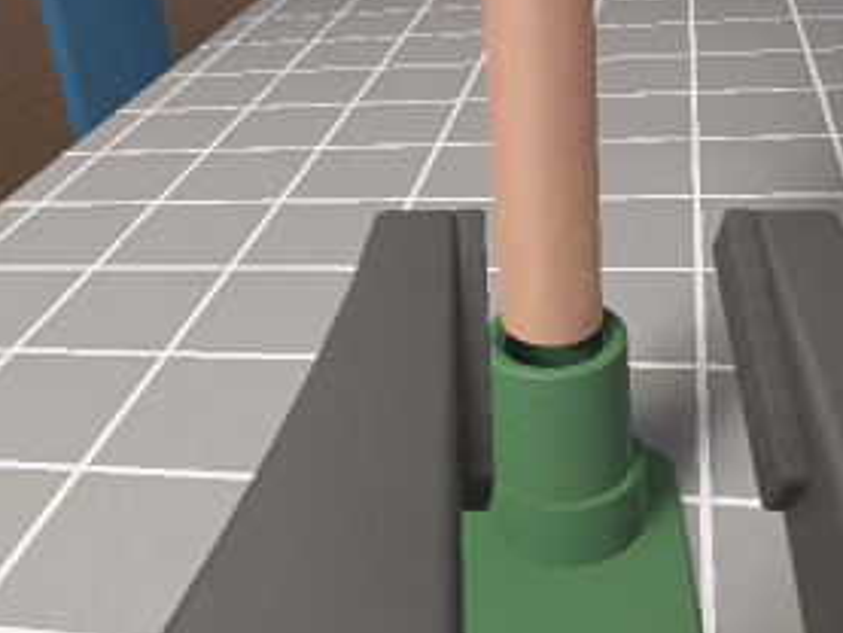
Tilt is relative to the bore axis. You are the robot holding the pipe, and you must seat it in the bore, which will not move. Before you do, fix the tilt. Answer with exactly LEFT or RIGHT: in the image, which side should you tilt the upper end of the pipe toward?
LEFT
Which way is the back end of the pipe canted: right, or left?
It's canted right.
